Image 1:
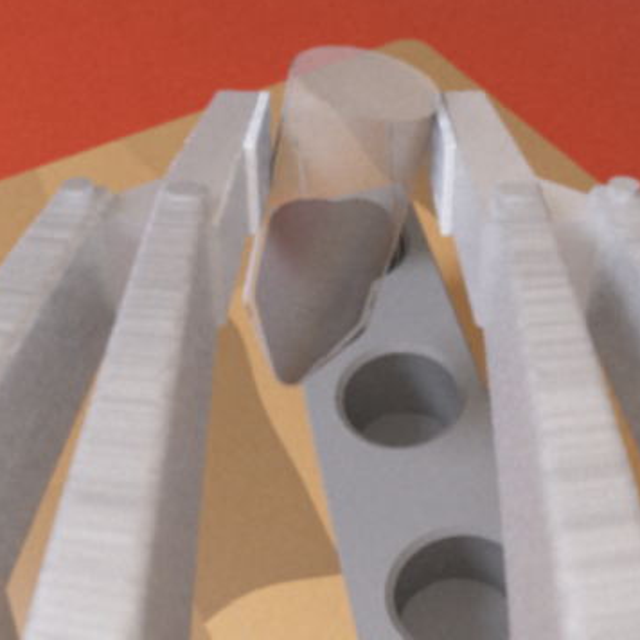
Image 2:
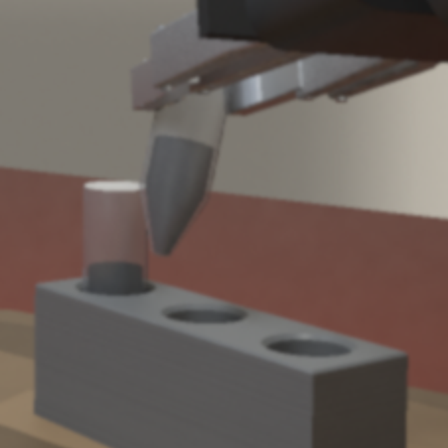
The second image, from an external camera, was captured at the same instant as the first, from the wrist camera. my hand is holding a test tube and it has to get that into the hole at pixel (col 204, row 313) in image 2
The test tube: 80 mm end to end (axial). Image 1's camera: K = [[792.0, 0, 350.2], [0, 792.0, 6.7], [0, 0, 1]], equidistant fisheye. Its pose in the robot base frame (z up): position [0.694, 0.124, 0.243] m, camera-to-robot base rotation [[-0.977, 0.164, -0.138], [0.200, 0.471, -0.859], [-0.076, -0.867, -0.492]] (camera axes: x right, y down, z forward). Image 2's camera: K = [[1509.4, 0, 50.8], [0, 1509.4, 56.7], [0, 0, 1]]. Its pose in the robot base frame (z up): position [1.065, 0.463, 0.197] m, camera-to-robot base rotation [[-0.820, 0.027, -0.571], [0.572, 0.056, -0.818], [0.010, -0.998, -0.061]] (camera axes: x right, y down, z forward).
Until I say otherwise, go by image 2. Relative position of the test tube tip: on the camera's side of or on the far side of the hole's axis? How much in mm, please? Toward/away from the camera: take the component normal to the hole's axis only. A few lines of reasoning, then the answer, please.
Image 2: leading end at (160, 255), hole at (204, 313)
Image 1: leading end at (287, 377), hole at (400, 393)
Let g be the gap along the axis, d the offset away from image 2's camera, and s the offset to the right in image 2
s ≈ -17.4 mm
In image 2 it looks 21.5 mm out along the axis: 0.97 g + 0.23 d = 21.5
In image 1 it looks 5.1 mm out along the axis: 0.53 g + 0.74 d - 0.41 s = 5.1
Solving: g = 27.5 mm, d = -22.4 mm
So: camera's side, 22.4 mm
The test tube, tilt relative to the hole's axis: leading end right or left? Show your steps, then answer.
Leading end at (160, 255)
50 mm back along its center line: (187, 130)
If it were straight, that would be at (162, 126)
The difference has a component of 24.3 px right
At about 2.58 px/mm, that's 24.3 / 2.58 = 9.4 mm
Its tail end leans asin(9.4 / 50) = 11° that way, so its leading end points left
So: left
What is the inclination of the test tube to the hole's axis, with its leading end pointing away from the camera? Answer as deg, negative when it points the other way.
-16
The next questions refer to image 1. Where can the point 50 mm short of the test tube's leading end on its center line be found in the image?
(332, 213)
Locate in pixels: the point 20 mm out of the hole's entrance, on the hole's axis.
(398, 351)
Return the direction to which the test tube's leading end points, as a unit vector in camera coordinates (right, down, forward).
[-0.22, 0.91, 0.35]
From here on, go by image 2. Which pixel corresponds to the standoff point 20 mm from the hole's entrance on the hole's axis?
(205, 264)
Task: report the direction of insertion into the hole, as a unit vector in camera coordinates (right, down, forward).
[-0.01, 1.00, 0.06]
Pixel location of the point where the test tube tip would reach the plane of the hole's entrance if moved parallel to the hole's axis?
(159, 325)
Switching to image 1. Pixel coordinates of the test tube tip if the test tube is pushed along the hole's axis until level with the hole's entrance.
(301, 433)
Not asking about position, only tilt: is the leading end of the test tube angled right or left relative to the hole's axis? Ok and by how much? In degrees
left, 18 deg
